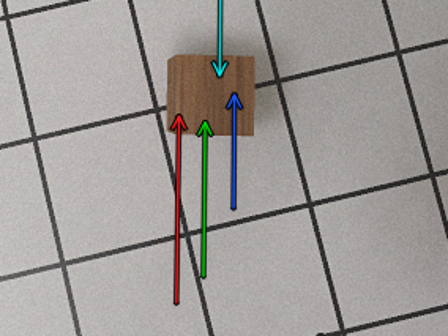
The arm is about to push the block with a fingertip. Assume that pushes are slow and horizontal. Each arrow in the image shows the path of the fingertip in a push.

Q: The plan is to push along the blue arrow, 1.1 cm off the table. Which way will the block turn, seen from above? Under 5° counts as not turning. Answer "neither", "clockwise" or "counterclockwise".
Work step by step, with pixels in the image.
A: The push goes from (233, 208) to (234, 94).
In the image, it goes mostly up.
The center of mass is at (208, 95).
The push's line passes right of the center of mass.
Pushing up, right of the center of mass, turns it counterclockwise.
Answer: counterclockwise
